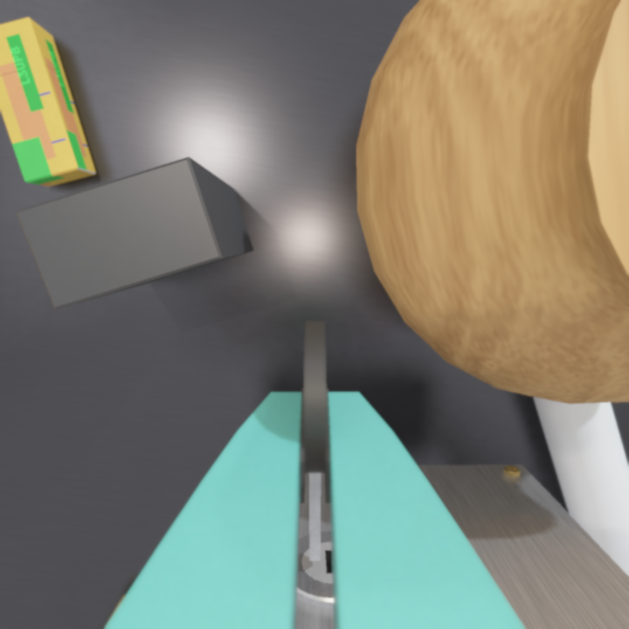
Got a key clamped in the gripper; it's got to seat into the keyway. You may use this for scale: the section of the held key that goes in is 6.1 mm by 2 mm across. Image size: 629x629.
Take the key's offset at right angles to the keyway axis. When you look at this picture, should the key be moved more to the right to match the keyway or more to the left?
right
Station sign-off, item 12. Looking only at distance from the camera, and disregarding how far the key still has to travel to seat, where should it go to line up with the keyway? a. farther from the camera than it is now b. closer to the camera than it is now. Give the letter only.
a
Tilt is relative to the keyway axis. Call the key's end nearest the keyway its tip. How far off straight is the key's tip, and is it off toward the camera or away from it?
18°, away from the camera
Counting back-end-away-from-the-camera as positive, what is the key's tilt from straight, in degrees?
-18 degrees
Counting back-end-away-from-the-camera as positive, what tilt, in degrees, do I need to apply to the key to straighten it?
18 degrees
